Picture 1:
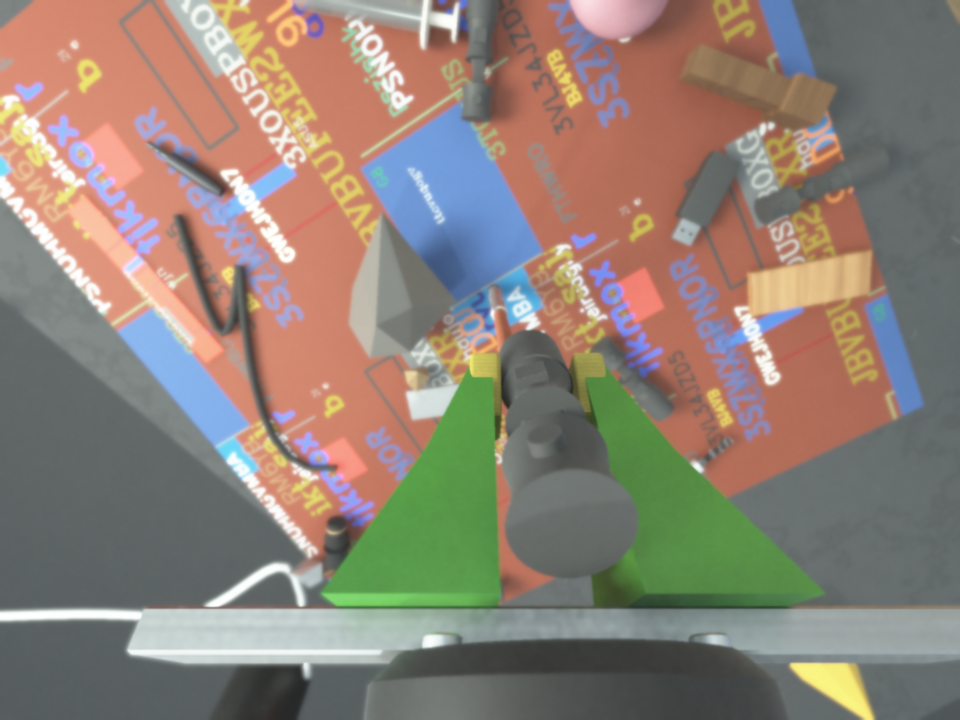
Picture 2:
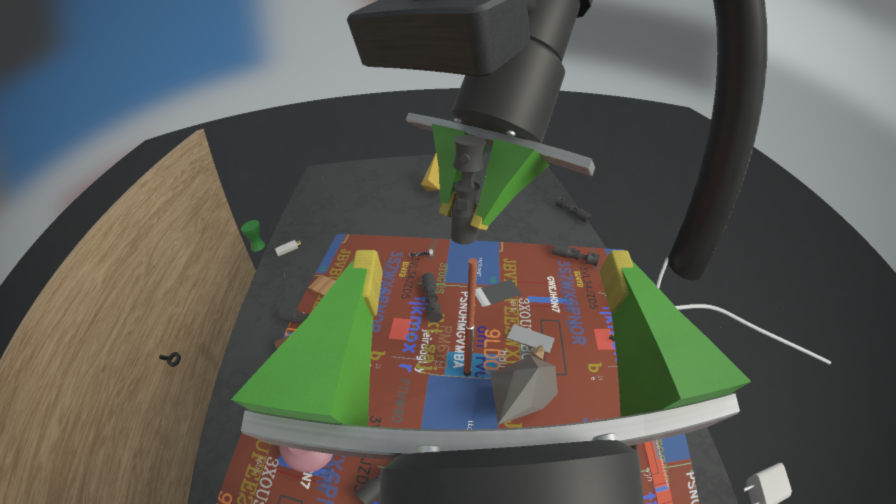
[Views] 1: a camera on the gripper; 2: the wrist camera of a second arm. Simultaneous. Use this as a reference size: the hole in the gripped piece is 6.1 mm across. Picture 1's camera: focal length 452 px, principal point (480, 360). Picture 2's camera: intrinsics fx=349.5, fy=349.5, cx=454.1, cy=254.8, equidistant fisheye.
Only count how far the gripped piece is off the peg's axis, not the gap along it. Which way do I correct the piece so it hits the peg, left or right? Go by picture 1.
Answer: left

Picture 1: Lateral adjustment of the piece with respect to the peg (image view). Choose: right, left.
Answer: Left

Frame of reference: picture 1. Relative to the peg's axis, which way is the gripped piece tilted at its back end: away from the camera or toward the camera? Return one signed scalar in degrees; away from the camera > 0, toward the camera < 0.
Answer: 2

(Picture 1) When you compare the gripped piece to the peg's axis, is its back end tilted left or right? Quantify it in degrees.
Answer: Left, 2°

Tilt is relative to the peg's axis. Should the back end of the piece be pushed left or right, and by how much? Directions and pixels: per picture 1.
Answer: Right, 2°

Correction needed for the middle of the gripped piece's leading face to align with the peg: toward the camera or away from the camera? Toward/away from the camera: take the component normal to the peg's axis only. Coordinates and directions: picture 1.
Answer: Away

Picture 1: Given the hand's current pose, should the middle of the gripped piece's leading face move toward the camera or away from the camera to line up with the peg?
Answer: Away

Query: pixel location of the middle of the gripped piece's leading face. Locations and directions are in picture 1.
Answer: (529, 358)

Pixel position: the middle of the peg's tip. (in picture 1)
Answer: (509, 358)

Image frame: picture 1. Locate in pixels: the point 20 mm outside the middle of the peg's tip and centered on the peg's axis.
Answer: (513, 380)

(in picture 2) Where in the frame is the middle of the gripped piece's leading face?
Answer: (463, 237)

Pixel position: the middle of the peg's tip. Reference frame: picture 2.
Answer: (472, 261)

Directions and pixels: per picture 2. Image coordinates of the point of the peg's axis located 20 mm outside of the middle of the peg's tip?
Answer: (473, 236)

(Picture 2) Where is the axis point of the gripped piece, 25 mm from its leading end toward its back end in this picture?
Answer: (465, 202)

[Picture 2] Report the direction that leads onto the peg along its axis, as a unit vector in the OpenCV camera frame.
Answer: [0.00, 0.77, 0.64]

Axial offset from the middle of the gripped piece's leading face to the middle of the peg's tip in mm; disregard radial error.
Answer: 22.1 mm

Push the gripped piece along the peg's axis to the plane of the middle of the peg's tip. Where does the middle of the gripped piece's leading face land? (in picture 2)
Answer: (462, 264)

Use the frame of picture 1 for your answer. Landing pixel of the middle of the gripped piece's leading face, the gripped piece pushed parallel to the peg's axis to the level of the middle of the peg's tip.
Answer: (521, 337)

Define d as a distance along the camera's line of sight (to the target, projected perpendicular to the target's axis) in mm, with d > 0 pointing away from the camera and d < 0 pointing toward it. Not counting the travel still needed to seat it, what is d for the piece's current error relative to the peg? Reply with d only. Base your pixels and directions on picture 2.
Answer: -3.5

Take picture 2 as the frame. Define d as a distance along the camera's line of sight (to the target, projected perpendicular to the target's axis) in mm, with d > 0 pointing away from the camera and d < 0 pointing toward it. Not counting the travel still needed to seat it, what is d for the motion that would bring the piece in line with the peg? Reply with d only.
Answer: 3.5

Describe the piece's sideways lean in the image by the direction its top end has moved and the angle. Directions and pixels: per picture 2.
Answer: Right, 2°

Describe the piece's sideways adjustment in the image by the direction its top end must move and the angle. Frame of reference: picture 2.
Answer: Left, 2°
